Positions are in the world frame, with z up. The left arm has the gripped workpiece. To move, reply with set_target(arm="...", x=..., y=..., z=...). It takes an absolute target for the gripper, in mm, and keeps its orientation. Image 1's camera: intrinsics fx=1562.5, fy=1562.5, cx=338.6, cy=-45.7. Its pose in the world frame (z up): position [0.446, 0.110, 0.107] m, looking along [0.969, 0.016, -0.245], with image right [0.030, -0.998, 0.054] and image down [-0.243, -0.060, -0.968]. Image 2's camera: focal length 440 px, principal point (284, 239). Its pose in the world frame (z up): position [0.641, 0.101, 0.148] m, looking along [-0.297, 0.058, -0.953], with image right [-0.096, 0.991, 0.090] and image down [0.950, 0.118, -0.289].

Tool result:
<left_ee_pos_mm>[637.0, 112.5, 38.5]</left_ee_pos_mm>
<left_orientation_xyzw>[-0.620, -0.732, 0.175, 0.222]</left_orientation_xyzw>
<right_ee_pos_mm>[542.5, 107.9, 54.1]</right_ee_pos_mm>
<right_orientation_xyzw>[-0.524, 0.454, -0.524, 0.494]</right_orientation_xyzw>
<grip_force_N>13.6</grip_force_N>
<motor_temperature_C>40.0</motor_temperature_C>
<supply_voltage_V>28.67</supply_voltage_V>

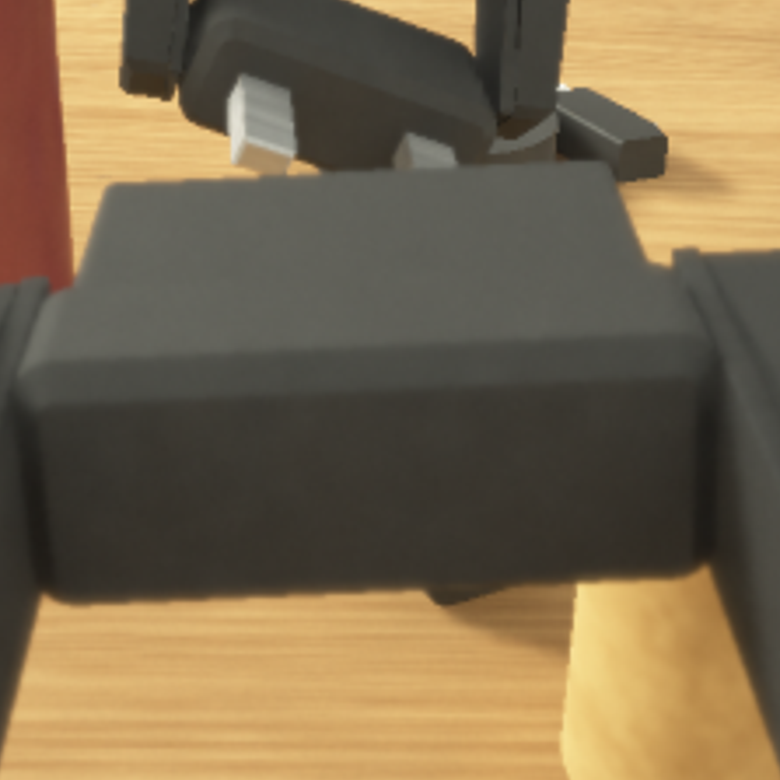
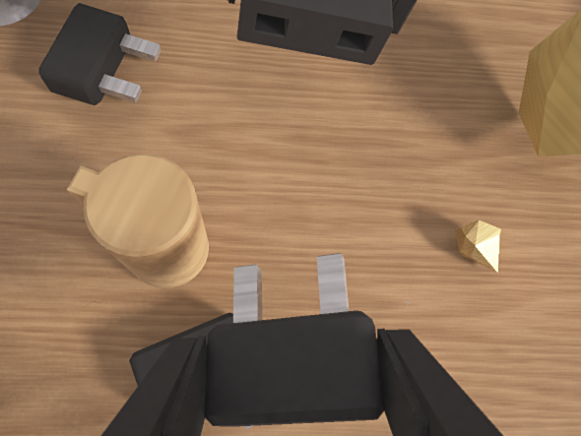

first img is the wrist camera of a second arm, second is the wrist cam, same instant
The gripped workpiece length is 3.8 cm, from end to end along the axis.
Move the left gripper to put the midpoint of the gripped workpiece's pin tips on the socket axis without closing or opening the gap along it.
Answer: set_target(arm="left", x=636.1, y=114.1, z=58.9)
